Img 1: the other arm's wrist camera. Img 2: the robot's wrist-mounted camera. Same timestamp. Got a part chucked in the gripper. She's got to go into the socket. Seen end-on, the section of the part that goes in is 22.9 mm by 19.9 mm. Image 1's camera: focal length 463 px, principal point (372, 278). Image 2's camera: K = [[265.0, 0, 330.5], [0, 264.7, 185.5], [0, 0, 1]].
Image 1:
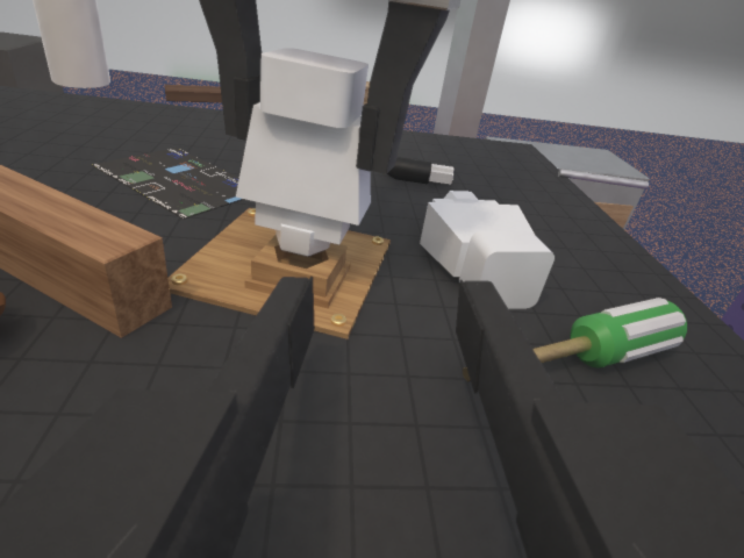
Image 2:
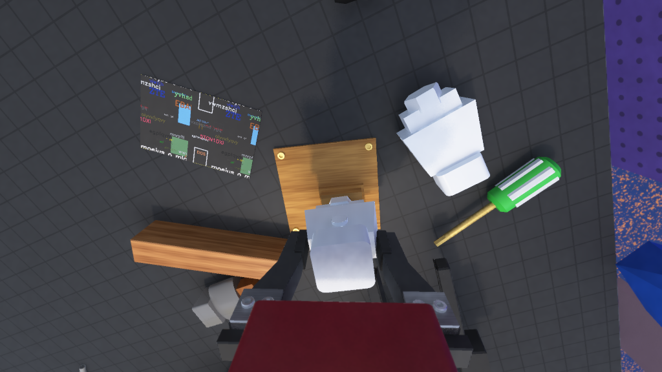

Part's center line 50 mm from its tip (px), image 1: (312, 118)
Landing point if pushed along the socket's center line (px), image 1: (302, 248)

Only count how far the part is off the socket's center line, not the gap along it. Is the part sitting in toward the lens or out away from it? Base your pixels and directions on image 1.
out

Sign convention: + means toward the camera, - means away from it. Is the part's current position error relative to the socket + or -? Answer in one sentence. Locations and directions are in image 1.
The error is -.
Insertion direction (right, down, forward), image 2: [0.04, -0.39, 0.92]
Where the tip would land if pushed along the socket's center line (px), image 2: (341, 206)
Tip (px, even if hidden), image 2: (341, 208)
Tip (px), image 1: (302, 242)

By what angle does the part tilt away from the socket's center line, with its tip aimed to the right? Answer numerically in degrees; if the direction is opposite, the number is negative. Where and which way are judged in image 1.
-2
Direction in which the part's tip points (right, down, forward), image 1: [-0.15, 0.83, 0.53]
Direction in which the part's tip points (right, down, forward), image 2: [0.02, -0.36, 0.93]
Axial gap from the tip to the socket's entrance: 3 mm
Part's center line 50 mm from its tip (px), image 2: (342, 246)
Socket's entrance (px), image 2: (342, 210)
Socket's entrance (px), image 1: (301, 253)
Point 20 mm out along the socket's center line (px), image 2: (342, 223)

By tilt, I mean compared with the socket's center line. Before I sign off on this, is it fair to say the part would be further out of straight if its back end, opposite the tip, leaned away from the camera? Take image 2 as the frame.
No

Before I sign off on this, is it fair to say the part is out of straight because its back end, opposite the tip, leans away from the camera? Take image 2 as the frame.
No
